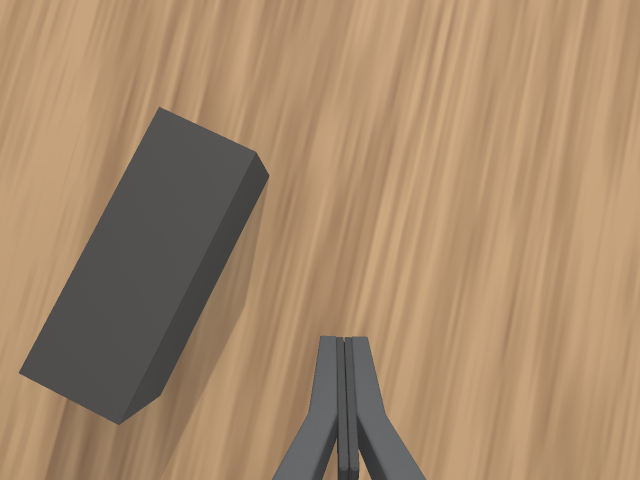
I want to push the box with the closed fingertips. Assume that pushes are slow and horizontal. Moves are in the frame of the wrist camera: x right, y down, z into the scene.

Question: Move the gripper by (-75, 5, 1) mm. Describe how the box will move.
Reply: It slides, and turns clockwise by about 35° (seen from above).

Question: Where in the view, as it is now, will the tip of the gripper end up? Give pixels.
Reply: (62, 368)

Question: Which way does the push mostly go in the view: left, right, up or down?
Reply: left

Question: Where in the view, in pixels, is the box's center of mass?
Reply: (159, 262)

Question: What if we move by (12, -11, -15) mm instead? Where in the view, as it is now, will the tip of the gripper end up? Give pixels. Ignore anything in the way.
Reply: (401, 320)

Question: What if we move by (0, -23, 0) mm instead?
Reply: (343, 264)

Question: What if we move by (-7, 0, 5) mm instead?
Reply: (316, 344)
